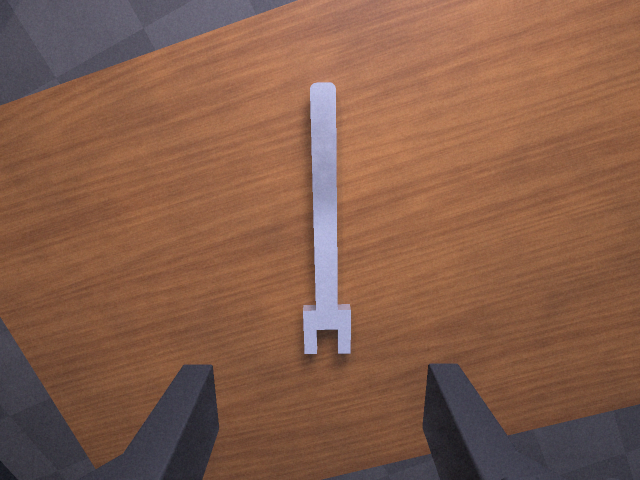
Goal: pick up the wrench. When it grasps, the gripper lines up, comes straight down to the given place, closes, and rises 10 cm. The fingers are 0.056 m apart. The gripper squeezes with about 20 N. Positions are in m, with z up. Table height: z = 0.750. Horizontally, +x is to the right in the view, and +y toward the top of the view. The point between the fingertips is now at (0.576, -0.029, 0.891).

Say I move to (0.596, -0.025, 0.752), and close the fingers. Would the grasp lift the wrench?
Yes.

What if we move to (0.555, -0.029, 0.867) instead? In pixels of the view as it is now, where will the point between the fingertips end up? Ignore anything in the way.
(255, 347)

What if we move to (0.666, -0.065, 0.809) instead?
(497, 343)
